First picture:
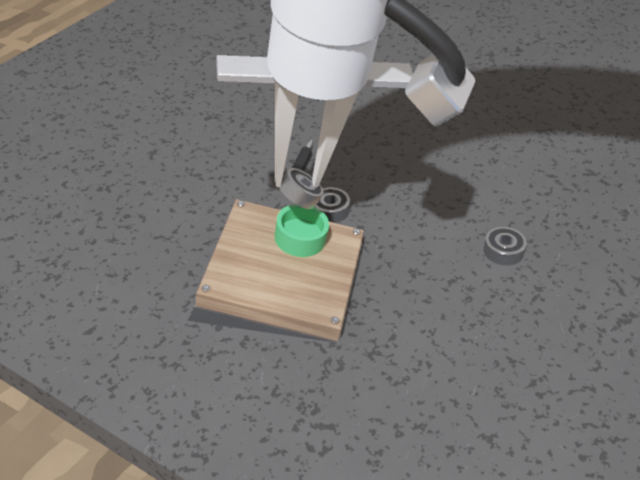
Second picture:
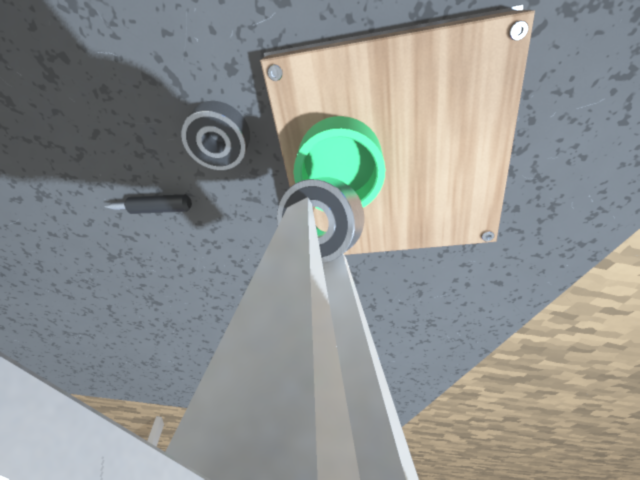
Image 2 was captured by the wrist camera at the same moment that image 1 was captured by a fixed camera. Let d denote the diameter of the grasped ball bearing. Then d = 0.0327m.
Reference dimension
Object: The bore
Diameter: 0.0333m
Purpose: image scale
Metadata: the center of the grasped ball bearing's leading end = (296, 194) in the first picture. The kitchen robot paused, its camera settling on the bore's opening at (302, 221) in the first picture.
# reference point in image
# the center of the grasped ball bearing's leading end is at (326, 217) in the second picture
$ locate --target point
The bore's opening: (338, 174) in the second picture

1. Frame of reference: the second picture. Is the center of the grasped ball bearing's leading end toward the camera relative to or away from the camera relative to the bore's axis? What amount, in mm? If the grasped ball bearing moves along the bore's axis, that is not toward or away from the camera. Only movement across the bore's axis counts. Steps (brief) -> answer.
The second picture: leading end at (326, 217), bore at (338, 174)
The first picture: leading end at (296, 194), bore at (302, 221)
Let g be the gap along the axis, d the offset away from the second picture's camera, and s the offset to the right in the second picture
s ≈ -4.1 mm
In the second picture it looks 17.3 mm out along the axis: 0.41 g + 0.91 d + 0.03 s = 17.3
In the first picture it looks 19.7 mm out along the axis: 0.73 g + 0.2 d - 0.65 s = 19.7
Solving: g = 20.6 mm, d = 9.8 mm
Final answer: 9.8 mm away

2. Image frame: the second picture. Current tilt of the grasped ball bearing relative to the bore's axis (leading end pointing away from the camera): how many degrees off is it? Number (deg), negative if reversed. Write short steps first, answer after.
Leading end at (326, 217)
10 mm back along its center line: (316, 221)
If it were straight, that would be at (325, 230)
The difference has a component of 6.7 px toward the camera
At about 2.16 px/mm, that's 6.7 / 2.16 = 3.1 mm
Its tail end leans asin(3.1 / 10) = 18° that way, so its leading end points away from the camera
Final answer: 18

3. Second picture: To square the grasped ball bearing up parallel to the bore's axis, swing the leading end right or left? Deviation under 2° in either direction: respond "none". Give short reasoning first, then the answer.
Leading end at (326, 217)
10 mm back along its center line: (316, 221)
If it were straight, that would be at (325, 230)
The difference has a component of 9.3 px left
At about 2.57 px/mm, that's 9.3 / 2.57 = 3.6 mm
Its tail end leans asin(3.6 / 10) = 21° that way, so its leading end points right
Final answer: Left

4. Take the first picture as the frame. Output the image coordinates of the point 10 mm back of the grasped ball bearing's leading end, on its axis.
(303, 184)

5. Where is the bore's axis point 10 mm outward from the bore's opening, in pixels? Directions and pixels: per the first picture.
(304, 212)

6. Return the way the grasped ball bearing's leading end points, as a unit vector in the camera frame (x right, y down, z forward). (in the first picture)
[-0.55, 0.72, 0.42]

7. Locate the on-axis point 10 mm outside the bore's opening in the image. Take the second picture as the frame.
(338, 184)

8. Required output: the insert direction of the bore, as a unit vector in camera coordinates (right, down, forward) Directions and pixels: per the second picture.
[0.07, -0.59, 0.81]

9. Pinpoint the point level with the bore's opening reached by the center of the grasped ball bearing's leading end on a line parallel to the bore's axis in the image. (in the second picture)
(328, 193)

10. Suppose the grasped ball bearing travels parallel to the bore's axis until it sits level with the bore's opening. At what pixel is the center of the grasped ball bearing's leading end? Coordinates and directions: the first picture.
(293, 214)

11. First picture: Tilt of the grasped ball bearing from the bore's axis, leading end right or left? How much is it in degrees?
24° left

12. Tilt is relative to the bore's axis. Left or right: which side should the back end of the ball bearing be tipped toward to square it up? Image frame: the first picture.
Left

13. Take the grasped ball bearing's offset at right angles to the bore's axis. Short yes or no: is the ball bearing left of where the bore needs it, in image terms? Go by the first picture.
Yes

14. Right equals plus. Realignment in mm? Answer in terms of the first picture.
8.1 mm
